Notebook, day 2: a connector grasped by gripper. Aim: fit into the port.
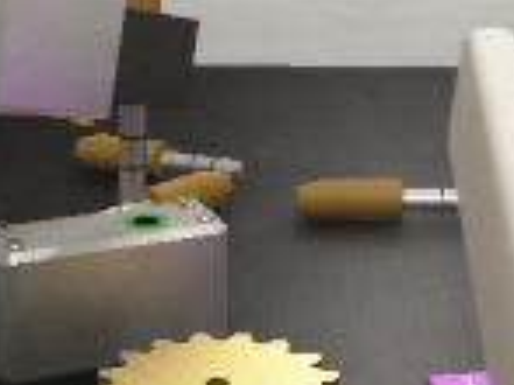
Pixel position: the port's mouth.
[145, 221]
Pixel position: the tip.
[132, 202]
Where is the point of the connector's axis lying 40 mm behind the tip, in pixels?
[133, 39]
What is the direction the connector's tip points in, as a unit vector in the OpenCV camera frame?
[-0.03, 0.96, 0.26]
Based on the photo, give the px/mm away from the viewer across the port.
1.4
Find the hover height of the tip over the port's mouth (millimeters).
6.2 mm
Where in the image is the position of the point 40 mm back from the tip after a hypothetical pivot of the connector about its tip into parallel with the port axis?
[128, 38]
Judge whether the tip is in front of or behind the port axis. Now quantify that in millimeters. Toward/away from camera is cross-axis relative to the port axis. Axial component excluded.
Hard to tell from this view: probably between 13.0 mm in front and 1.0 mm in front. A closer look or another angle would help.
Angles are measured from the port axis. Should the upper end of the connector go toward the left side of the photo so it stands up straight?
Yes
